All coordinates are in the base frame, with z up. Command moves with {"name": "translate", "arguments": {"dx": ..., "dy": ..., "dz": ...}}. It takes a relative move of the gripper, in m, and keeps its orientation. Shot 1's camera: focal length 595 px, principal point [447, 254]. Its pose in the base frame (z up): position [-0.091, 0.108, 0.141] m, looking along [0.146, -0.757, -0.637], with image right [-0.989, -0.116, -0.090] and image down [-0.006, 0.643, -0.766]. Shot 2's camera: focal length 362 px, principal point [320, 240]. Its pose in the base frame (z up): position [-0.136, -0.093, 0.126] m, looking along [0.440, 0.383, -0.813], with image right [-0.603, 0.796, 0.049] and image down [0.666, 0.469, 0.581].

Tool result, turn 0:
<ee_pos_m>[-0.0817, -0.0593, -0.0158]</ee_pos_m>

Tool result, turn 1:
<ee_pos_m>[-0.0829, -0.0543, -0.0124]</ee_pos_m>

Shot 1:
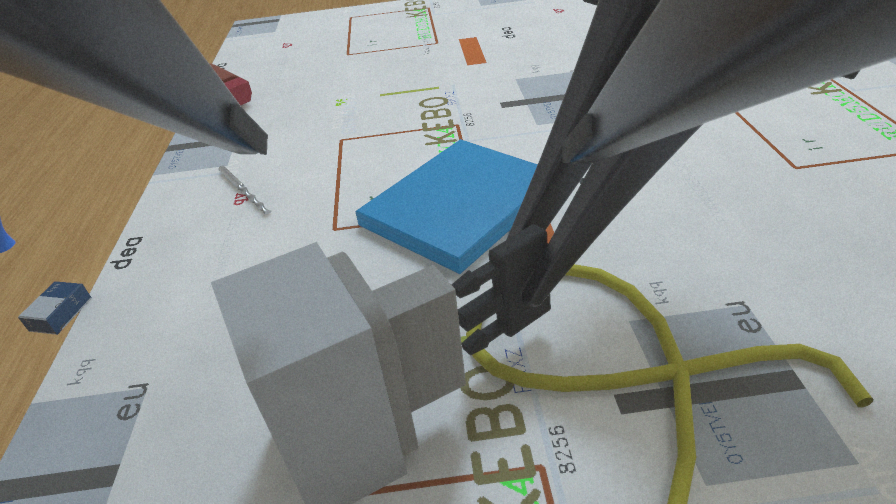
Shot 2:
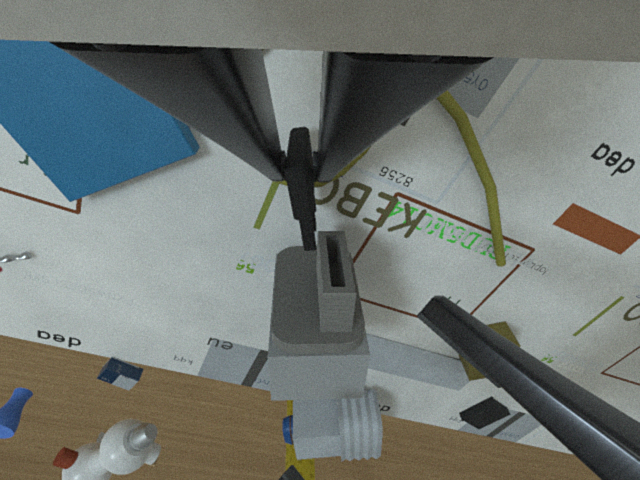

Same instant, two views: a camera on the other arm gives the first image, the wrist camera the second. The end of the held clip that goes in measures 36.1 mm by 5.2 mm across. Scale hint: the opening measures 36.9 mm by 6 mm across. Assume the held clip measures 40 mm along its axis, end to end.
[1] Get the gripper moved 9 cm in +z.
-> {"name": "translate", "arguments": {"dx": 0.0000, "dy": 0.0000, "dz": 0.0900}}
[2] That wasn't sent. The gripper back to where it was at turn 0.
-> {"name": "translate", "arguments": {"dx": 0.0012, "dy": -0.0050, "dz": -0.0034}}
